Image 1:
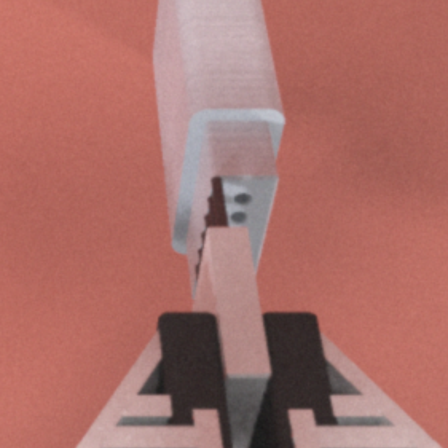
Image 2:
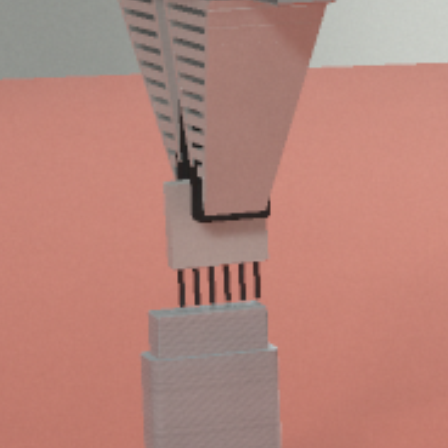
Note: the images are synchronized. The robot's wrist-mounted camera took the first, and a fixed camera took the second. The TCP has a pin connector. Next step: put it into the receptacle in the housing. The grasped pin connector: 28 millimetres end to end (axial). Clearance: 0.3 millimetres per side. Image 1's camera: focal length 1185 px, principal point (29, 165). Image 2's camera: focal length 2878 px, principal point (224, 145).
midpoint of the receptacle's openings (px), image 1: (233, 244)
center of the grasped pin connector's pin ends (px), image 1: (207, 225)
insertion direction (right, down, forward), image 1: [0.00, -0.74, 0.67]
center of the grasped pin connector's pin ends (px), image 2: (220, 302)
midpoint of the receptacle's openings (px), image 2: (207, 308)
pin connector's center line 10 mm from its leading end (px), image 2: (218, 258)
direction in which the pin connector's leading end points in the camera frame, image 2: [0.05, 0.99, 0.14]
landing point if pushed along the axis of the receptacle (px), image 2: (220, 303)
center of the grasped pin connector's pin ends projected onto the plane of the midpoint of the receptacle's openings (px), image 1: (207, 223)
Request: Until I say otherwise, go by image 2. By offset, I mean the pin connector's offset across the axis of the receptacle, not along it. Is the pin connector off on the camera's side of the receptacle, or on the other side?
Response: the other side
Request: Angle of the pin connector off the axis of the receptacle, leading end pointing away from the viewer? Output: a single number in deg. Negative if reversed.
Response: 1
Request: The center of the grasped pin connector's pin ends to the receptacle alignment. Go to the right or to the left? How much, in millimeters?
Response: 3.0 mm left
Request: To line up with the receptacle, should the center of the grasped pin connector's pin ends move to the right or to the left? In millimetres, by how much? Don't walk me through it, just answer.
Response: 3.0 mm left
